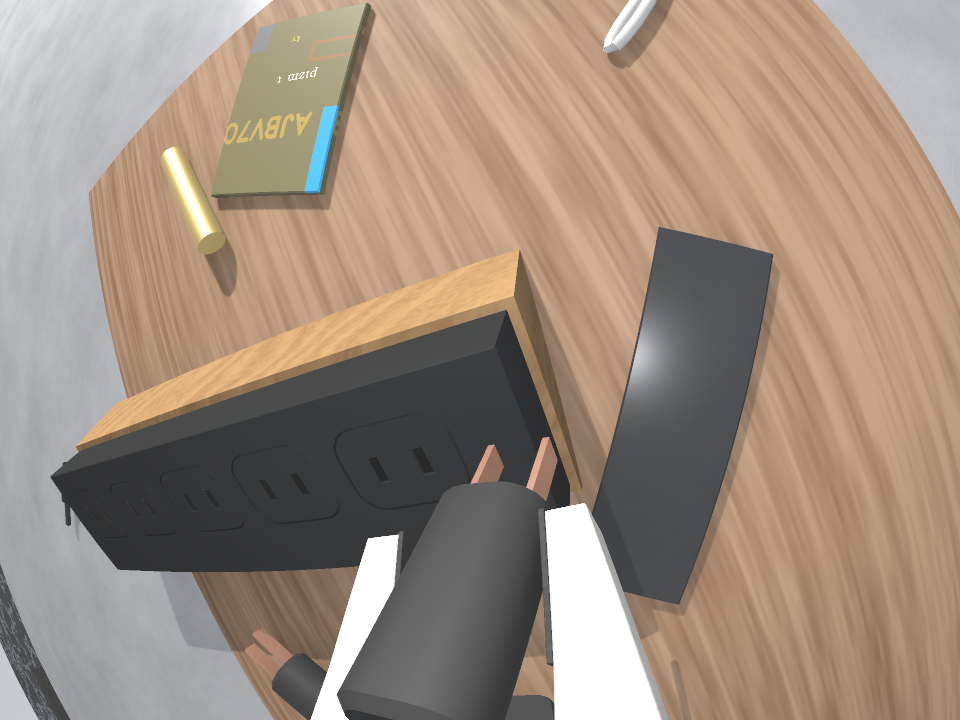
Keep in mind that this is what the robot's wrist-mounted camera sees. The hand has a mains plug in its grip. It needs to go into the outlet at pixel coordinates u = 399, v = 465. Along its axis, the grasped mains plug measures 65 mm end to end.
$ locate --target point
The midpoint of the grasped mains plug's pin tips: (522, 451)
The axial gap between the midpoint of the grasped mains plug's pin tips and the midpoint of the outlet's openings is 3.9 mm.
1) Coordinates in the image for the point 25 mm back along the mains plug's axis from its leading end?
(491, 536)
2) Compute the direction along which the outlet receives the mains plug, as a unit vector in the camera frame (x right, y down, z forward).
[0.16, -0.42, 0.89]
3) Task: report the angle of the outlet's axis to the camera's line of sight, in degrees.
42
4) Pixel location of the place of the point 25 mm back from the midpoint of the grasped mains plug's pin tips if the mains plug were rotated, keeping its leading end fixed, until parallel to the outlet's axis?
(510, 532)
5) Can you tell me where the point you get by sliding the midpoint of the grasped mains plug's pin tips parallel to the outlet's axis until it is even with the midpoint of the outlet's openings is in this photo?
(524, 441)
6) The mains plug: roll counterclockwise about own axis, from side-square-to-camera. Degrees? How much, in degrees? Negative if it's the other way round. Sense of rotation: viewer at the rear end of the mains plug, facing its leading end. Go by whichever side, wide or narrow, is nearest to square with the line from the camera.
34
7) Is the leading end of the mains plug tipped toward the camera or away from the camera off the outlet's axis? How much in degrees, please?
6 degrees toward
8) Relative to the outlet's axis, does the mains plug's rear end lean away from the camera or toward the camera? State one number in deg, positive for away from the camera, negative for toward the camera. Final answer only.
6
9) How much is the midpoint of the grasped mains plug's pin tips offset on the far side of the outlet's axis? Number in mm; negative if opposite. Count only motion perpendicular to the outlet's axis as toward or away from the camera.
-18
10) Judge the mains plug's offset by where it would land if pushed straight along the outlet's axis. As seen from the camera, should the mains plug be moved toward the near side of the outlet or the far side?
far
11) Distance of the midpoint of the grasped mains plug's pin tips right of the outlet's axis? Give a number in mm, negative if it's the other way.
26
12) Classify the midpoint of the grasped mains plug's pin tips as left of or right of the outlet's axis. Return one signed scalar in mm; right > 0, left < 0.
26
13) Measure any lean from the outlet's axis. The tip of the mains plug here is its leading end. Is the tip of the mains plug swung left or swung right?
It's swung right.
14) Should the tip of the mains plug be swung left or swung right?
It should be swung left.
